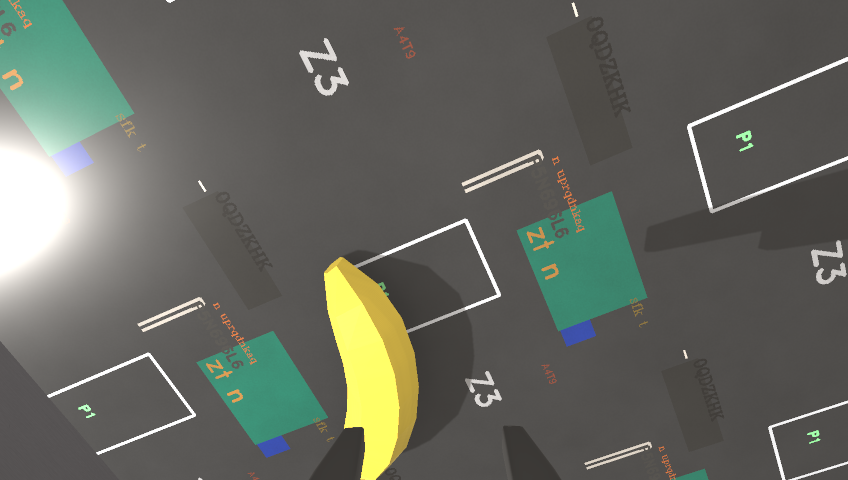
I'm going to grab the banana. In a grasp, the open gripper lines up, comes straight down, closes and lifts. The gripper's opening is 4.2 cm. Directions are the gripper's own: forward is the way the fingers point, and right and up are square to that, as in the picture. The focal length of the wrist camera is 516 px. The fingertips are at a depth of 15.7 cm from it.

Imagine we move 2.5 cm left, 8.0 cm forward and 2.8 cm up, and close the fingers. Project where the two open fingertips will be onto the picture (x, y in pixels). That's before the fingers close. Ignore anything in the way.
[324, 254] and [422, 252]

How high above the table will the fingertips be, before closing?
1.3 cm

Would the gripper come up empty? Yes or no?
Yes

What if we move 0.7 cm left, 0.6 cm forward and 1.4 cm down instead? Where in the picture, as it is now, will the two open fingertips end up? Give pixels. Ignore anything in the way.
[347, 460] and [476, 458]
